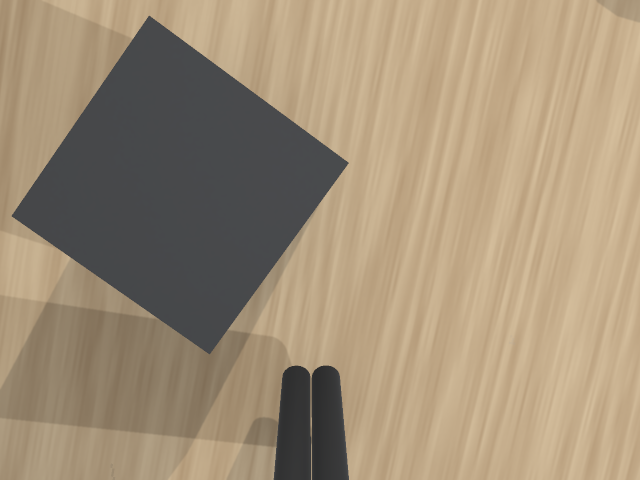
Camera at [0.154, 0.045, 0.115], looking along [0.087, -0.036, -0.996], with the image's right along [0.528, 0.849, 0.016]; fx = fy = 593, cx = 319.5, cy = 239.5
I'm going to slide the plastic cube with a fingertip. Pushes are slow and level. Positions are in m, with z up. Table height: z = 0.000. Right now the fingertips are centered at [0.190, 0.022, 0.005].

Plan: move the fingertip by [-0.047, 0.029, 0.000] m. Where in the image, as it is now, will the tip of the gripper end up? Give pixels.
[306, 119]

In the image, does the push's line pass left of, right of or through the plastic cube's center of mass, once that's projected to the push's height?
Right of it

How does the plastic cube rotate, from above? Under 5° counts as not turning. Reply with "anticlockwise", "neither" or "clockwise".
anticlockwise

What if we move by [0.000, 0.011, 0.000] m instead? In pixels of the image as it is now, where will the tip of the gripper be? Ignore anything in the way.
[362, 382]
